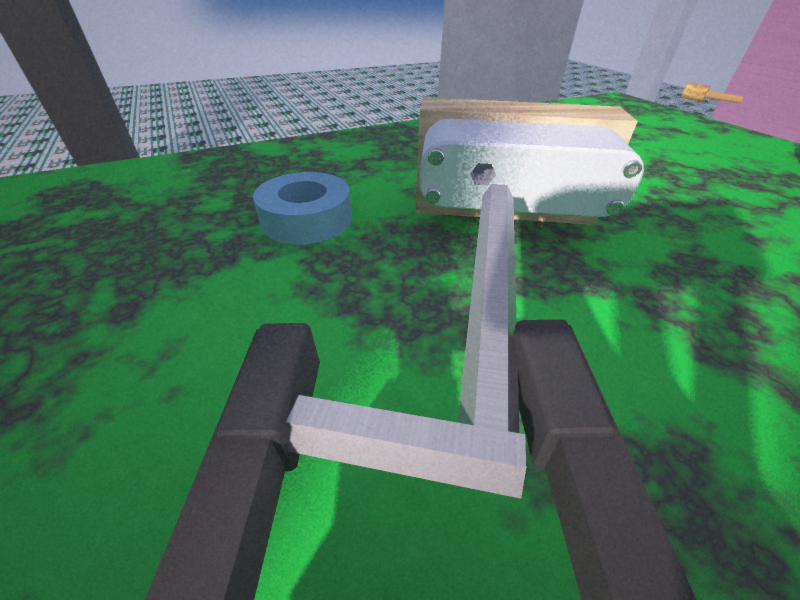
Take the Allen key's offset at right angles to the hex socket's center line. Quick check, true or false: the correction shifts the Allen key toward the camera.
False

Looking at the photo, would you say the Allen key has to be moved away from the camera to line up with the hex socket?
Yes

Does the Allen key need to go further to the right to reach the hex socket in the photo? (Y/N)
N

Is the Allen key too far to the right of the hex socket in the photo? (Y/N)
Y

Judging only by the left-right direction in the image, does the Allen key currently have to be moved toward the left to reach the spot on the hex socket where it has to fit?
Yes

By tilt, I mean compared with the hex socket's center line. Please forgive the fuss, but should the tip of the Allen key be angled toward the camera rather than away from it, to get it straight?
Yes

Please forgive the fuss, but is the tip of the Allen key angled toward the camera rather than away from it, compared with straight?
No

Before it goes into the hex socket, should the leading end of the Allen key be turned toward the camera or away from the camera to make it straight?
toward

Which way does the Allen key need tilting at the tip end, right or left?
Left
